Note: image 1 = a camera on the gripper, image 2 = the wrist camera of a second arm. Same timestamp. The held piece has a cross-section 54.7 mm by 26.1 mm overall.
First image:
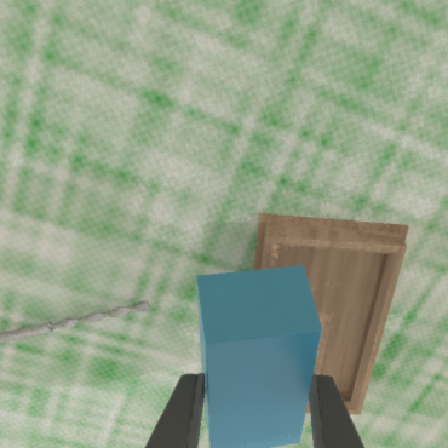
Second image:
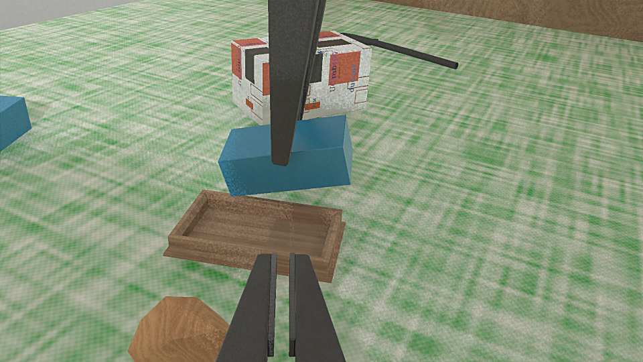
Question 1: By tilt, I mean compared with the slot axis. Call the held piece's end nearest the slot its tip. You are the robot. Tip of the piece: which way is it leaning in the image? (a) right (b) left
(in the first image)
b
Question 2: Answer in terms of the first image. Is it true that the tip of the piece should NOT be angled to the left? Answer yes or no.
yes
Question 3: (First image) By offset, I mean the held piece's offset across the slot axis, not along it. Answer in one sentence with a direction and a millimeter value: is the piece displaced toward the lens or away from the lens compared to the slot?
It is displaced 13.8 mm toward the lens.
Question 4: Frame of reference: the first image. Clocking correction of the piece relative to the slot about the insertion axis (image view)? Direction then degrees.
CW 4 deg
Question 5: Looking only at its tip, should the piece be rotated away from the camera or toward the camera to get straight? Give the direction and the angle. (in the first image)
Away from the camera, 15°
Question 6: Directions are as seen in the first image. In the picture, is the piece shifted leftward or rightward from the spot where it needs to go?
It's shifted leftward.
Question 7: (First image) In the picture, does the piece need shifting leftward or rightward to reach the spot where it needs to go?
It needs shifting rightward.
